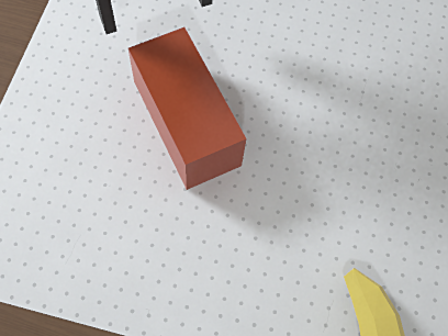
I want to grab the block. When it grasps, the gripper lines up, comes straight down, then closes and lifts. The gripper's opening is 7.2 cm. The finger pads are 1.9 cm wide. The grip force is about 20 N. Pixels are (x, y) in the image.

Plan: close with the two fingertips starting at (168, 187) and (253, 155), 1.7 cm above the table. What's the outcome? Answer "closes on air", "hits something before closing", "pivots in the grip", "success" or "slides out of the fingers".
success
